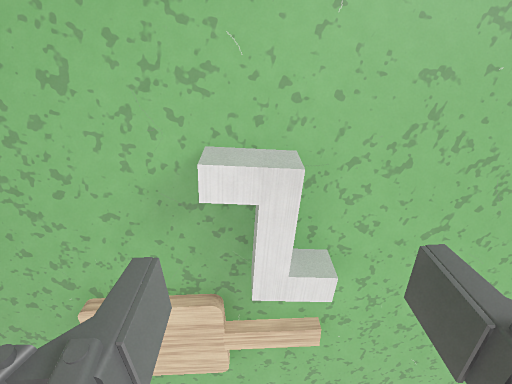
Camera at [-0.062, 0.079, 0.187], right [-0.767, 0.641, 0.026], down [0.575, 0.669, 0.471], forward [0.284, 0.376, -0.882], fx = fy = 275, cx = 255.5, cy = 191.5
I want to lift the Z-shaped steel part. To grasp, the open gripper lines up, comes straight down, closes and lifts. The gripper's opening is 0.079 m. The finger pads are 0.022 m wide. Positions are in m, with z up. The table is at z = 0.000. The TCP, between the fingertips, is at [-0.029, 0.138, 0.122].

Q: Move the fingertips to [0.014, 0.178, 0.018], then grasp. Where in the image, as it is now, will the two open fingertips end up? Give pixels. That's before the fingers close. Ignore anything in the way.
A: [204, 234] and [308, 229]

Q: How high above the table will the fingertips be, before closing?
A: 0.018 m

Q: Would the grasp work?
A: Yes.

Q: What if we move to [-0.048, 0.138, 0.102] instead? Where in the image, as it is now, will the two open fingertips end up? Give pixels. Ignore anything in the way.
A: [216, 215] and [430, 206]

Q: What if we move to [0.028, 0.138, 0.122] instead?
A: [65, 354] and [273, 345]

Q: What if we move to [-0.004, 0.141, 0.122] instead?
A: [125, 322] and [348, 312]

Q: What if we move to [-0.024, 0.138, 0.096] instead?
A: [174, 241] and [366, 232]
